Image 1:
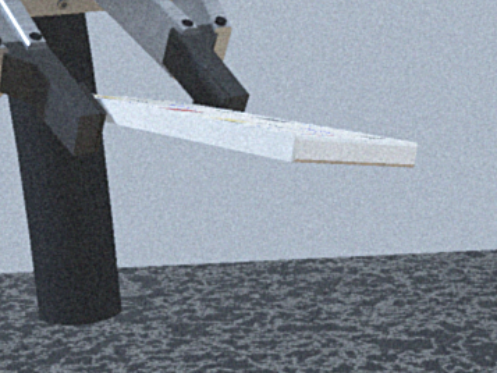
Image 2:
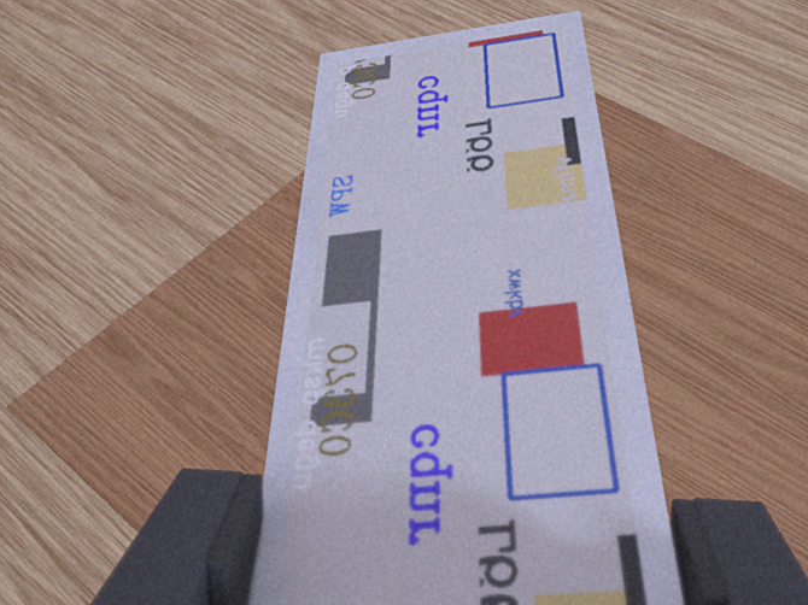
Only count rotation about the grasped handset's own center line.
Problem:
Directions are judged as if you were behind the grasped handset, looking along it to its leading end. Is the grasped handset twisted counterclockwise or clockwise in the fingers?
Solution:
Counterclockwise
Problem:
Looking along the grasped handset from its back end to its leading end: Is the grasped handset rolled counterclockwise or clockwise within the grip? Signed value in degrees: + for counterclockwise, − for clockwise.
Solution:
+10.1
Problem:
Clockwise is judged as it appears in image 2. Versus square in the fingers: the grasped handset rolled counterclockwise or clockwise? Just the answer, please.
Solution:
Counterclockwise
